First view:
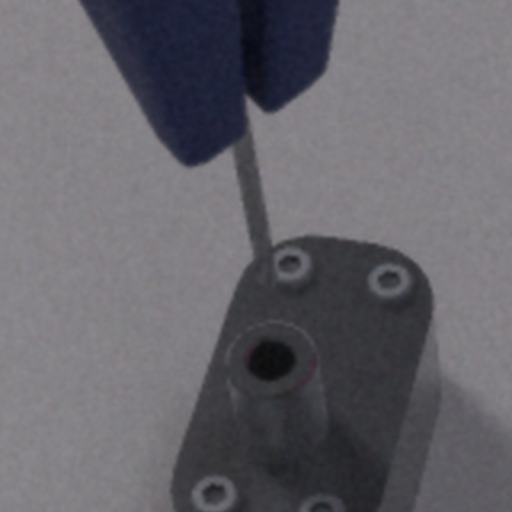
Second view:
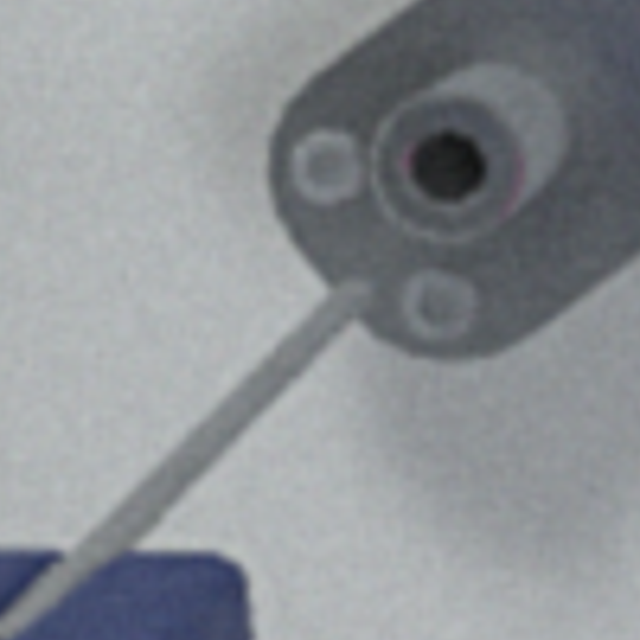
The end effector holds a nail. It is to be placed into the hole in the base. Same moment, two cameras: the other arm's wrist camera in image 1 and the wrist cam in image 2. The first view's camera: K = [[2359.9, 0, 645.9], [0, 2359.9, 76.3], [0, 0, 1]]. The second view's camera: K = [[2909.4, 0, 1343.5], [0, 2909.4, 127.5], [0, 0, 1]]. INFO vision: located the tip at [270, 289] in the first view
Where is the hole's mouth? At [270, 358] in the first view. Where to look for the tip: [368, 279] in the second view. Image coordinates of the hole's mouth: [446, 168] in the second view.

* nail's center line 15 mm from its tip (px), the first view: [256, 218]
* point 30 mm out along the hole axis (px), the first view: [238, 185]
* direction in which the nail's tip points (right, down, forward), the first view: [-0.06, 0.50, 0.86]
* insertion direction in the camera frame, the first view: [-0.02, 0.63, 0.78]
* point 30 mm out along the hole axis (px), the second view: [314, 265]
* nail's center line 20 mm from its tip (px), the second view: [238, 411]
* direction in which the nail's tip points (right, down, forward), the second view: [0.00, -0.28, 0.96]
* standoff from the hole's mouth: 17.2 mm
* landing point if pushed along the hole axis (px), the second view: [439, 222]
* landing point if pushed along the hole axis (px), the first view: [287, 383]
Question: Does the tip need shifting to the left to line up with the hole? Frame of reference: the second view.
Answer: no
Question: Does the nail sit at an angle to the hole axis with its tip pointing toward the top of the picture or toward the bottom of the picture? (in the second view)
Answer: up
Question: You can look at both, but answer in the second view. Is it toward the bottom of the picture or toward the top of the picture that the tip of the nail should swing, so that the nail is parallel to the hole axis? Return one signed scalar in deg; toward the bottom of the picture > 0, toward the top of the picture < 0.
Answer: 7
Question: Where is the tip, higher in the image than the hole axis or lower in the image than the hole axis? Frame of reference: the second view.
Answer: lower
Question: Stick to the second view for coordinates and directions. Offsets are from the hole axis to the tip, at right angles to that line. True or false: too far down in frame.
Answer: True
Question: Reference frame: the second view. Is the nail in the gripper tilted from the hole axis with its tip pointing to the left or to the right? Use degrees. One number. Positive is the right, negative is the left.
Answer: 5
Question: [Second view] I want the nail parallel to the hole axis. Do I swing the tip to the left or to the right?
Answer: left
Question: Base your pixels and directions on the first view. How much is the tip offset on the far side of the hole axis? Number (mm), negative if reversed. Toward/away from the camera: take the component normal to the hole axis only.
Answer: -3.3
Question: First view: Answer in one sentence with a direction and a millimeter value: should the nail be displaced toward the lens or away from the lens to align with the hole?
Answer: It should be displaced 3.3 mm away from the lens.
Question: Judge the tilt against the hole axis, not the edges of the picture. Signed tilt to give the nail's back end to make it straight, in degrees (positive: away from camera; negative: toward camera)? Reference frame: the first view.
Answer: +9°
